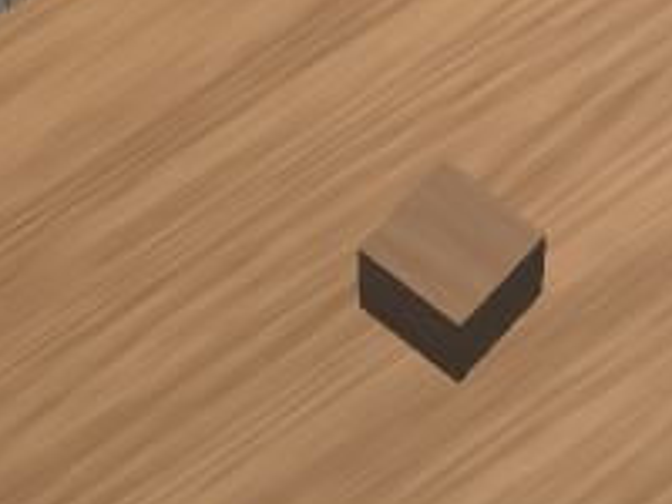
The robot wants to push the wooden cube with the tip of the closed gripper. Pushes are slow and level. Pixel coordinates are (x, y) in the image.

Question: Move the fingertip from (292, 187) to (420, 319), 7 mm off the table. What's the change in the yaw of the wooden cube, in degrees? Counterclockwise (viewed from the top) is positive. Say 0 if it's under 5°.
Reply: 43
